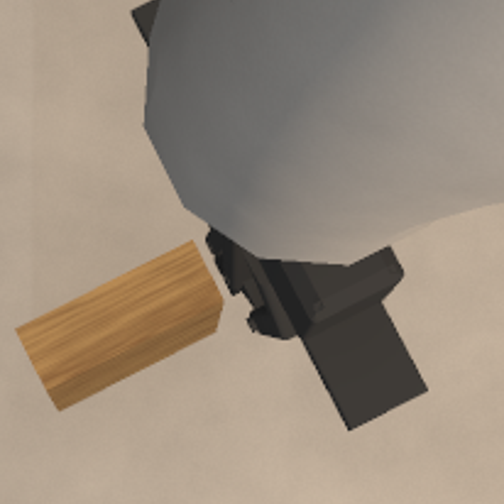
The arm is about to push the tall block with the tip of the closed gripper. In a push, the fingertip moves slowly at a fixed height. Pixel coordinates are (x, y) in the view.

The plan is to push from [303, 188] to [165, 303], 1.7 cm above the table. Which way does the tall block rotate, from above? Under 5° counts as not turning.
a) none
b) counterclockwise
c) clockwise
a
